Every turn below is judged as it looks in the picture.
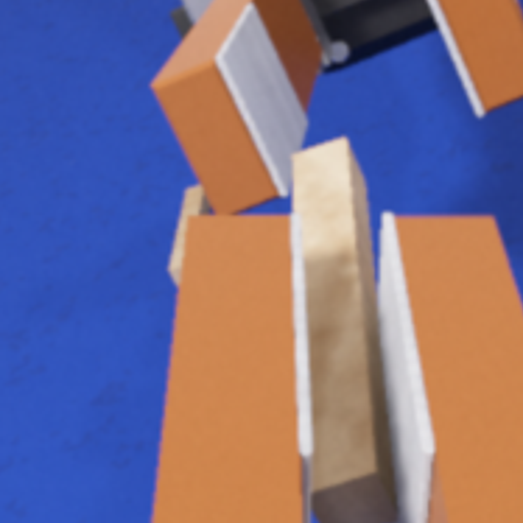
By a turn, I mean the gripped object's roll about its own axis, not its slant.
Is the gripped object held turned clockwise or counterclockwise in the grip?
counterclockwise

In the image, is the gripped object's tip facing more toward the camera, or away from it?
away
